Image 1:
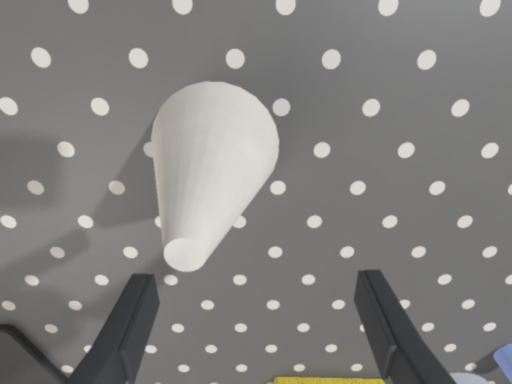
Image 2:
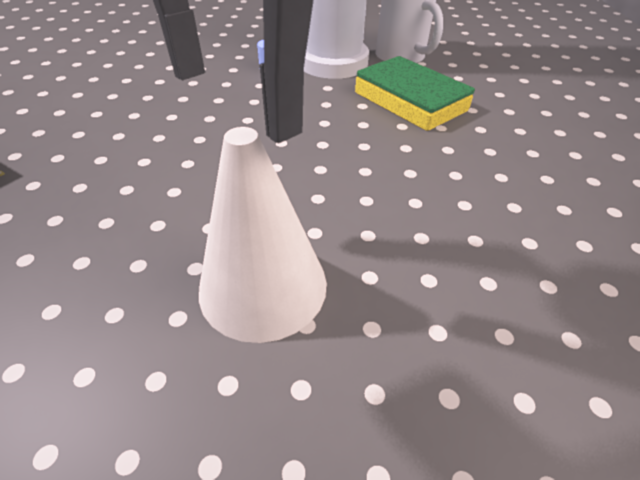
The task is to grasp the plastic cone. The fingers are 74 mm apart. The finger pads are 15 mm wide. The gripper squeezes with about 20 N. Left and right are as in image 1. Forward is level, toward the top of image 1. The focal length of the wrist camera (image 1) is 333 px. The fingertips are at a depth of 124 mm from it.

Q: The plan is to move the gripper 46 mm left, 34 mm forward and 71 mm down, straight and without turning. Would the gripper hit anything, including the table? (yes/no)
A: yes
